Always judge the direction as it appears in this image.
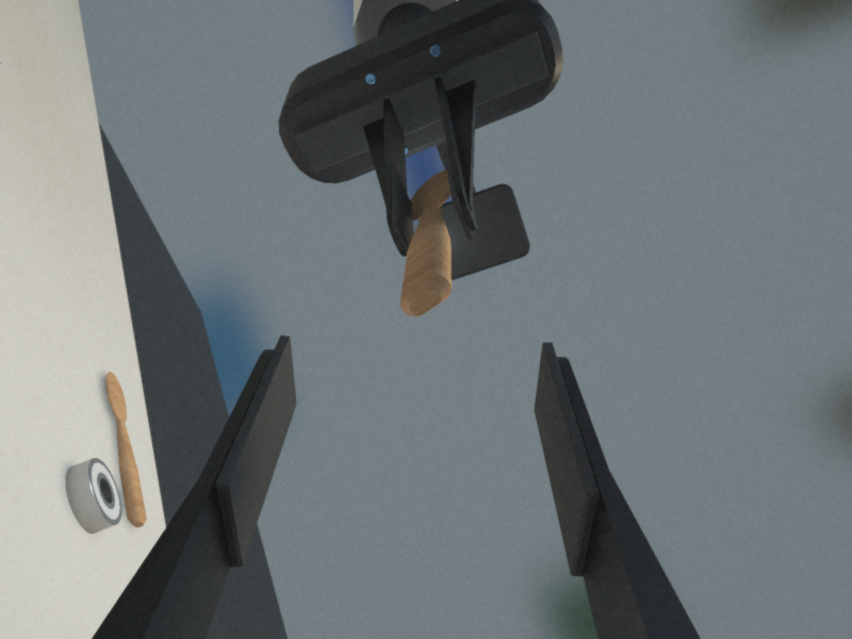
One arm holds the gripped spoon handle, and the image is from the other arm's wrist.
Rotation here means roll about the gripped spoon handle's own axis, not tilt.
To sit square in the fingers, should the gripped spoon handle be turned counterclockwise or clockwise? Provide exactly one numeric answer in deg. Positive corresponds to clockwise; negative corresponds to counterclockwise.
16
